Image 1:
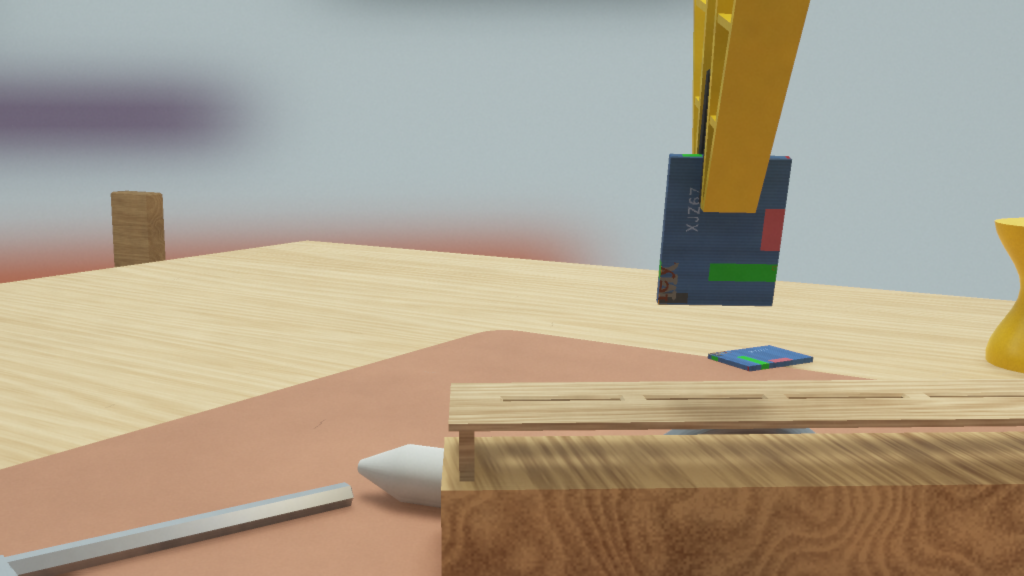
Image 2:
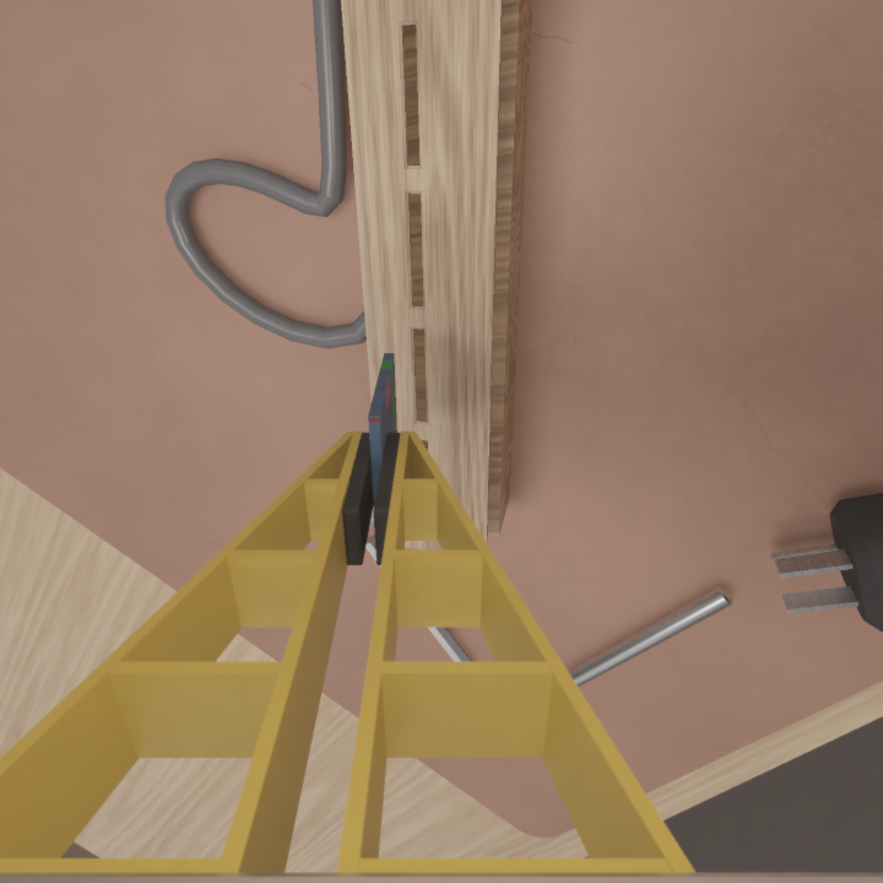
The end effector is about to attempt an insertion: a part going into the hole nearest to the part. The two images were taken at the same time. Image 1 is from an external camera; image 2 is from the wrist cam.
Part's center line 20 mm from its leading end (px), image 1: (724, 213)
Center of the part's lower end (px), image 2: (391, 405)
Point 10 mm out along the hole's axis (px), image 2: (407, 393)
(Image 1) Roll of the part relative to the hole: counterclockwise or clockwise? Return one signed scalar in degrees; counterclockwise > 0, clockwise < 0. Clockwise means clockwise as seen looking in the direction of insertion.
-0.7
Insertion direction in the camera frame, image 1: [0.00, 0.99, 0.15]
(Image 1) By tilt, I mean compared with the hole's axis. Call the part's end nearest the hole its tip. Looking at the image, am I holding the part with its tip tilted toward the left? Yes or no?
Yes
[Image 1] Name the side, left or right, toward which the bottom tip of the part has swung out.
left
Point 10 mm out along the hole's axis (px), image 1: (706, 350)
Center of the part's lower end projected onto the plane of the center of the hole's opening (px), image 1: (711, 396)
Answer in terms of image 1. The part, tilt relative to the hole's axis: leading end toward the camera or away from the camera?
Away
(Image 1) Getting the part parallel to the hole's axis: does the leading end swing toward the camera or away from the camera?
Toward
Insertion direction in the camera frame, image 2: [0.25, -0.46, 0.85]
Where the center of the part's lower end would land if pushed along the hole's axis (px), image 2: (416, 372)
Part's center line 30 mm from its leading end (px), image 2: (378, 474)
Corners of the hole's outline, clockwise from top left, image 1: (645, 395), (761, 394), (765, 398), (647, 399)
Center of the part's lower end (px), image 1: (714, 303)
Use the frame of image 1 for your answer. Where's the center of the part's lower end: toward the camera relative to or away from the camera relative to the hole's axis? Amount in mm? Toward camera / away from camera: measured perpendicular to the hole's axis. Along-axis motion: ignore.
Away, 1.0 mm
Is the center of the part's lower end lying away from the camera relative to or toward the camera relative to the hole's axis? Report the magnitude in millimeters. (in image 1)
Away, 1.0 mm
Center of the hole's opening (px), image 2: (419, 378)
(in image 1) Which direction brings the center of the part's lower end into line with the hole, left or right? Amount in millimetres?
Left, 1.2 mm
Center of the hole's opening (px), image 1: (705, 397)
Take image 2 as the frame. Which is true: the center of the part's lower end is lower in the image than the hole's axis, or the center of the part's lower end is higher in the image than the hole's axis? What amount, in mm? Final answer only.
Higher, 1.4 mm
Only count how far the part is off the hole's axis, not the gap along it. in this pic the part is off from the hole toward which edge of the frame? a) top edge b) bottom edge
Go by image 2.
a
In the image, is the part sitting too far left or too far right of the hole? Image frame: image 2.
Left
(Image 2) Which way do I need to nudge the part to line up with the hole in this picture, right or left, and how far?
Right, 0.7 mm
